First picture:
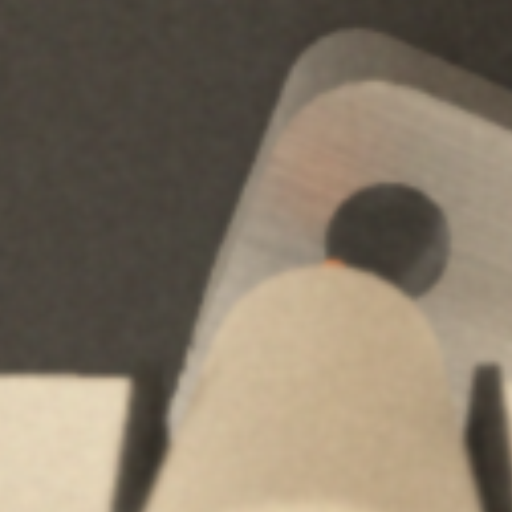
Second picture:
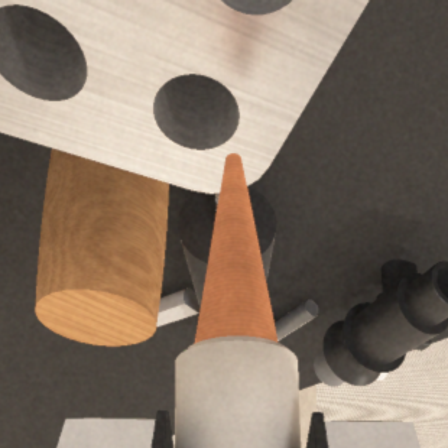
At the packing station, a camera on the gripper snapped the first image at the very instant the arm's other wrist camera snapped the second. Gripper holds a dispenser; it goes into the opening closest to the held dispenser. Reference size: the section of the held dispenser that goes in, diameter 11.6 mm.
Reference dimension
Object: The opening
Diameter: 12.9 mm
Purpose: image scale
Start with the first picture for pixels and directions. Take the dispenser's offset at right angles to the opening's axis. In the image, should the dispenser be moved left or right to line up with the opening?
Right
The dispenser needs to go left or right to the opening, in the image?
Right
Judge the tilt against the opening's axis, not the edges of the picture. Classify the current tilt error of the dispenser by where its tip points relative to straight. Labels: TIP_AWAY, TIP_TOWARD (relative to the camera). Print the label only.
TIP_AWAY
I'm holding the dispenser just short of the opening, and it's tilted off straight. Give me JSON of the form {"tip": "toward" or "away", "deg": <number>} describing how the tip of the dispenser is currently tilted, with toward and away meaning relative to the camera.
{"tip": "away", "deg": 4}
